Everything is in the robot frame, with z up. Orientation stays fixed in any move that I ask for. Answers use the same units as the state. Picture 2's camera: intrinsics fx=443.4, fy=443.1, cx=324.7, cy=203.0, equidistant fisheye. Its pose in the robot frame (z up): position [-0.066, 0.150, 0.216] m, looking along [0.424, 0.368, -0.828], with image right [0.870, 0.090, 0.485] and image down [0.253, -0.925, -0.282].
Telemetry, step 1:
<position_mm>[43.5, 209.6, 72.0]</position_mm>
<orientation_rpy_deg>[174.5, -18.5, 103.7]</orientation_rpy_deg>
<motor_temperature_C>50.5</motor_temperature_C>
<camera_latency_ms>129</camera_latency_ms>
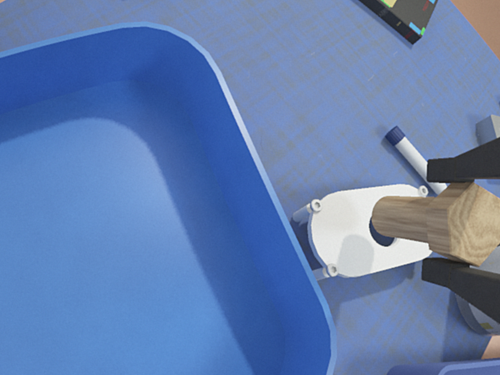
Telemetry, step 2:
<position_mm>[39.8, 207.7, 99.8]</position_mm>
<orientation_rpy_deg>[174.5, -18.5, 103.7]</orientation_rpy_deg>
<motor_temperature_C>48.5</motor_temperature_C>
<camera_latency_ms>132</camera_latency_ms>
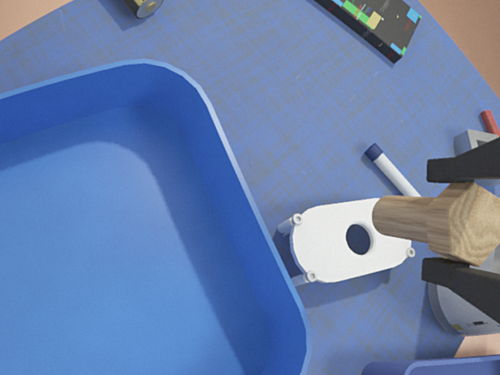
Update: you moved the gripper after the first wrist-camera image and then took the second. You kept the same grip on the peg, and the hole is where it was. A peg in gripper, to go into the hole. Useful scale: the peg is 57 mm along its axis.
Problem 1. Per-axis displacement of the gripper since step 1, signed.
[-3.7, -1.9, 27.8]
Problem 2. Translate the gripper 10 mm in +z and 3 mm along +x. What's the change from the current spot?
[3.0, 0.0, 10.0]
